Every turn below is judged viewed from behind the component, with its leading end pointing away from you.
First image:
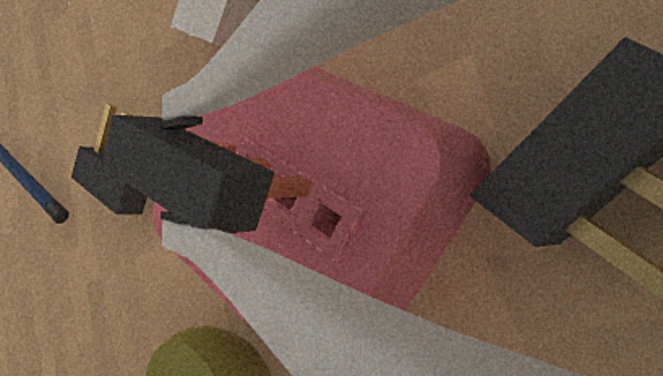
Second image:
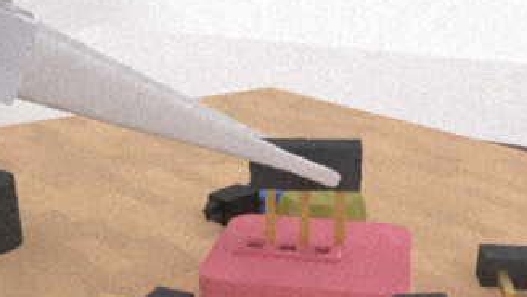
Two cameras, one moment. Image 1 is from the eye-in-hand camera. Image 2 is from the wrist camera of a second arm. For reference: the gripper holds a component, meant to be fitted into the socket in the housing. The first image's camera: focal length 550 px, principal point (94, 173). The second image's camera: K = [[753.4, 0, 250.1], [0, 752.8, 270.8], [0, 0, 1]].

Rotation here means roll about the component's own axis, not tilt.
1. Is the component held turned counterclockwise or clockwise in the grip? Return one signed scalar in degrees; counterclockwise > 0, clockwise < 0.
-22

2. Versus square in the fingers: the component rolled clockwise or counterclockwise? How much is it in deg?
22° clockwise
